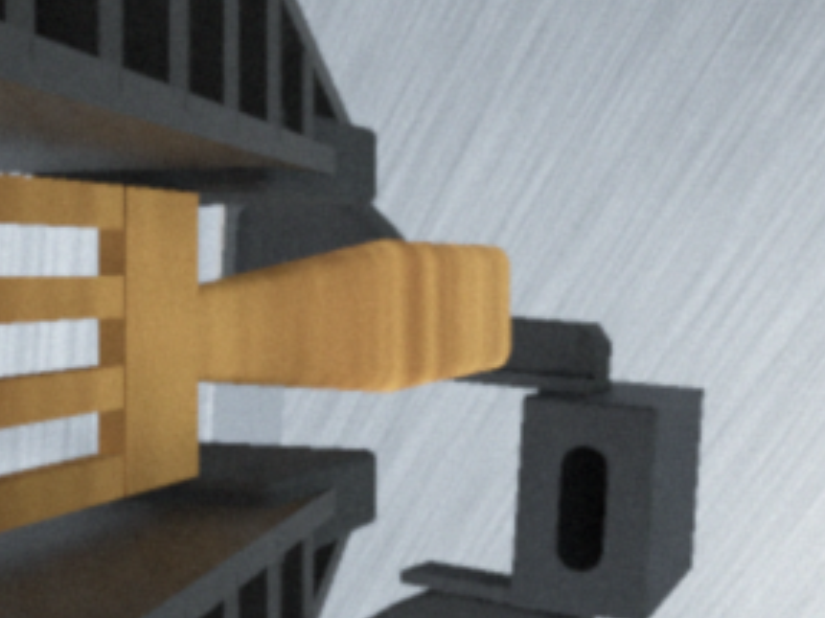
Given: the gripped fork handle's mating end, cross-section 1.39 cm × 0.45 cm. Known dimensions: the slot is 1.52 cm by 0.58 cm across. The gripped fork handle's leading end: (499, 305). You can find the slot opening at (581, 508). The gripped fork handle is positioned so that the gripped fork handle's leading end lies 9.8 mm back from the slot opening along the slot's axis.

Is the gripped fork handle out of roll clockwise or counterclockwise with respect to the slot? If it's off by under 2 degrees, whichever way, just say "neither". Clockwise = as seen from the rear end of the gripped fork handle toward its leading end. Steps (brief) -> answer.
Across its leading end, its midline runs from (499, 269) to (499, 342)
Matched to the slot, that would run from (501, 269) to (497, 341)
So it's rolled about 3° counterclockwise
=> Counterclockwise
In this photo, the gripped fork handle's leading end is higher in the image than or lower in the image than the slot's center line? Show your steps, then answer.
Leading end at (499, 305), slot at (581, 508)
Gap along the axis ≈ 9.8 mm
Pushed straight in, it lands at (519, 305)
Its miss has a component of 201.7 px up in the image
Scale that way ≈ 8.31 px/mm
Offset = 201.7 / 8.31 = 24.3 mm
=> Higher
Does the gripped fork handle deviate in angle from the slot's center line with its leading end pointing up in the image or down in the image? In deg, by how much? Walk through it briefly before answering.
Leading end at (499, 305)
50 mm back along its center line: (353, 319)
If it were straight, that would be at (351, 310)
The difference has a component of 8.6 px down in the image
At about 11.65 px/mm, that's 8.6 / 11.65 = 0.7 mm
Its rear end leans asin(0.7 / 50) = 1° that way, so its leading end points up in the image
=> Up, 1 degree
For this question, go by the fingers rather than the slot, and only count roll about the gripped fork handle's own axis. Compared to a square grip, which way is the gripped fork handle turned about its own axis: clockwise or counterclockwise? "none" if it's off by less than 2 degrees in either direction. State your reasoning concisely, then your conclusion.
Across its leading end, its midline runs from (499, 269) to (499, 342)
Square in the fingers, that would run from (499, 269) to (499, 342)
So it's rolled about 0°
=> none
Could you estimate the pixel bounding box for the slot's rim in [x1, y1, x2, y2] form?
[555, 445, 608, 572]
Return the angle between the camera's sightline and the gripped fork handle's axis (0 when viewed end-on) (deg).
14 degrees
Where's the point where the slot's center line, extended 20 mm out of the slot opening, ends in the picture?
(543, 532)
